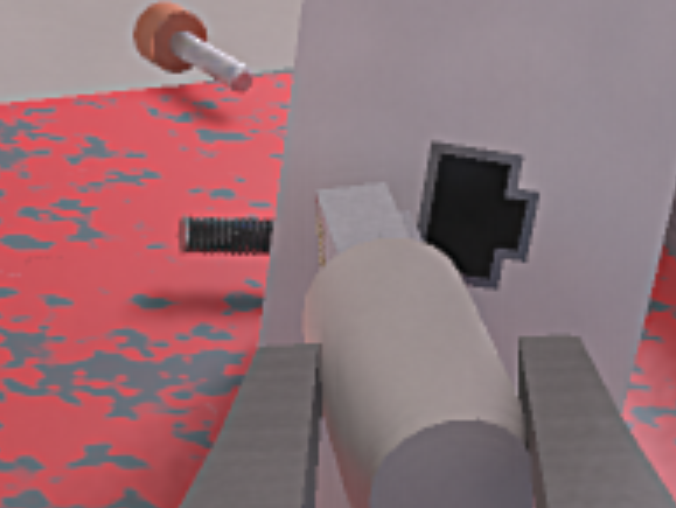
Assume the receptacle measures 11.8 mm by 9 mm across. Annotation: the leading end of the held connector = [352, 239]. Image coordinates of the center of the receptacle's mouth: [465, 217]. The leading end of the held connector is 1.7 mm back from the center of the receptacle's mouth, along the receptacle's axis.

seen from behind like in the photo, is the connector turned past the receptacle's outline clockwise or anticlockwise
anticlockwise
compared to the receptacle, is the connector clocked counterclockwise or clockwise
counterclockwise
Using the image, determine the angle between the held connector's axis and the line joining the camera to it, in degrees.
31
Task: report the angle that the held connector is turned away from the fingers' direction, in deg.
13
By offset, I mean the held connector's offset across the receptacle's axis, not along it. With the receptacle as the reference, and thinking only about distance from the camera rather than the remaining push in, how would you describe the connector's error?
Further from the camera than the target
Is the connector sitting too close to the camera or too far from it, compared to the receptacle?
Too far
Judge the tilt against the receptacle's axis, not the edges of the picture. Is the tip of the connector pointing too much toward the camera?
Yes
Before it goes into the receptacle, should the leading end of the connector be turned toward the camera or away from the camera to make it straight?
away
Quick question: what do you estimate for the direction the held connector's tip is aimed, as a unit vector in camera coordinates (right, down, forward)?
[-0.22, -0.53, 0.82]
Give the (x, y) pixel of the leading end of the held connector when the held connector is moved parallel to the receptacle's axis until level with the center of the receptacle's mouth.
[353, 233]
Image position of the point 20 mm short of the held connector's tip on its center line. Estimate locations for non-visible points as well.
[395, 352]
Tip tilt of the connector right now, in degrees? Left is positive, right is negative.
+14°
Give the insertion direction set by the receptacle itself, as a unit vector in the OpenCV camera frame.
[0.01, -0.40, 0.92]
